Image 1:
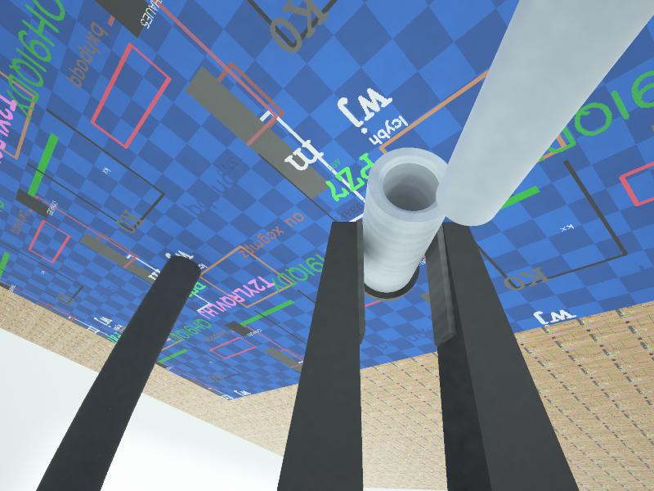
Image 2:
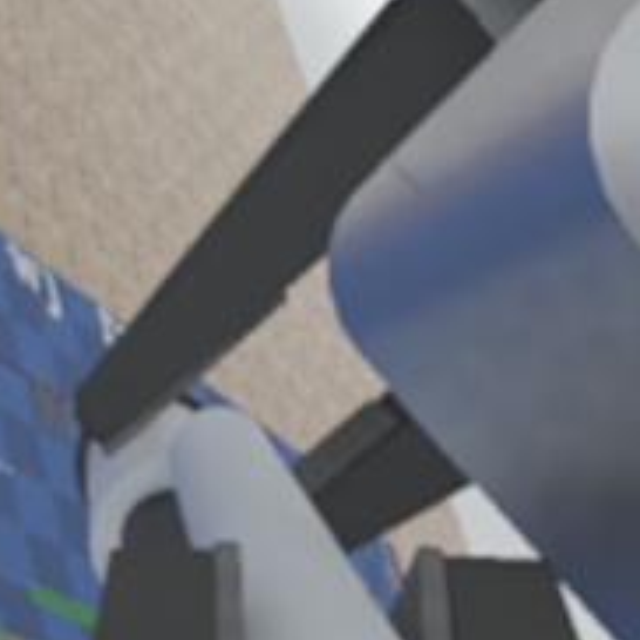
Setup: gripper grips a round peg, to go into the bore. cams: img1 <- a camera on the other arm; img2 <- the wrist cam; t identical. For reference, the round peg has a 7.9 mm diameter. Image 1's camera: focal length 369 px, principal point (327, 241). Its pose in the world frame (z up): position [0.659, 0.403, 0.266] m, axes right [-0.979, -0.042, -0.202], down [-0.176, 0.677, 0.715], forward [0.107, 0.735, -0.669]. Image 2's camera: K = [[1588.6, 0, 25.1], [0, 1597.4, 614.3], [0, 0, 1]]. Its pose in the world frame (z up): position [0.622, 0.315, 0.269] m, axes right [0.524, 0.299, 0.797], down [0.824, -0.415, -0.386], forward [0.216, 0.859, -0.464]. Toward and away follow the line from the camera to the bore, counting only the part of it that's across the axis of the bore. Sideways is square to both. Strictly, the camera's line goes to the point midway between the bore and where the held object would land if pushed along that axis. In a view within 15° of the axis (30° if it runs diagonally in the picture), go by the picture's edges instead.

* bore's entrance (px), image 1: (412, 183)
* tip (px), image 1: (467, 198)
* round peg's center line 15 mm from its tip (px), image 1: (518, 113)
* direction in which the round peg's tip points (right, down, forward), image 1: [0.03, 0.42, 0.91]
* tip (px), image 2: (218, 457)
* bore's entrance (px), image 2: (172, 542)
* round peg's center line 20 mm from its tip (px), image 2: (243, 511)
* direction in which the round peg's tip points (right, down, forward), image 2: [0.03, -0.28, 0.96]
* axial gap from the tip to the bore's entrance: 9.0 mm
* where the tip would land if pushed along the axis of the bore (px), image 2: (209, 438)
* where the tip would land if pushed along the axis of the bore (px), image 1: (448, 229)

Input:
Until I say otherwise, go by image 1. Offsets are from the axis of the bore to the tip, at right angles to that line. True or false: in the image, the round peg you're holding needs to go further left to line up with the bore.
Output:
True

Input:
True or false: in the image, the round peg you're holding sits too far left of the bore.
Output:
False

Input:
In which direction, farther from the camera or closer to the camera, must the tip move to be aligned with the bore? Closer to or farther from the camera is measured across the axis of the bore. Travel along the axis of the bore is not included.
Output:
farther

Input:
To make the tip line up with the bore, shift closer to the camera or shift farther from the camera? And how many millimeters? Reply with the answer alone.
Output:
5.4 mm farther

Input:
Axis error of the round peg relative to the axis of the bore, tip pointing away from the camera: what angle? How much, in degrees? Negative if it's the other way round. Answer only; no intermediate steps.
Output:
0

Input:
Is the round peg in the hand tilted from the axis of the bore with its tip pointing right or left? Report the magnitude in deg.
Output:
0°
